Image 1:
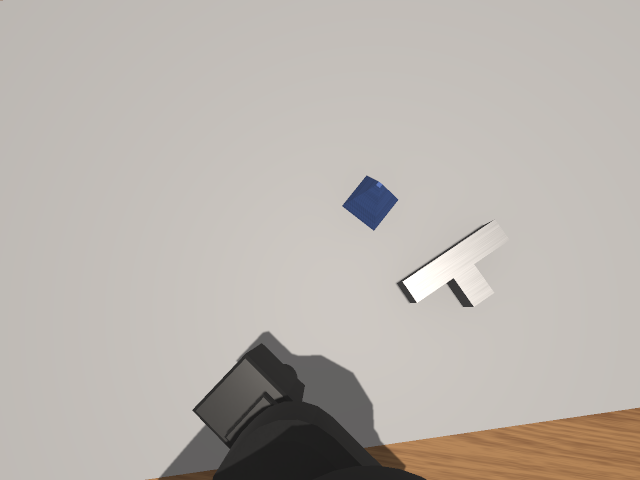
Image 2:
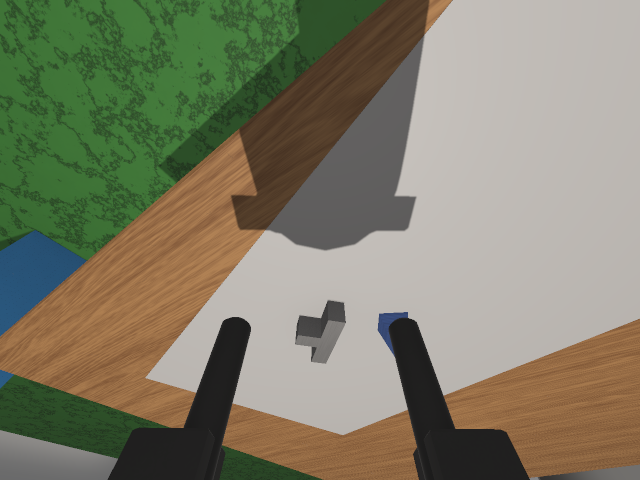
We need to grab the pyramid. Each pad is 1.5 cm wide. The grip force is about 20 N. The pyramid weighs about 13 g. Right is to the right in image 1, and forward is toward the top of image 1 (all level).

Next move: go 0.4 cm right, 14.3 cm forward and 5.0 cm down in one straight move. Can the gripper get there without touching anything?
Yes
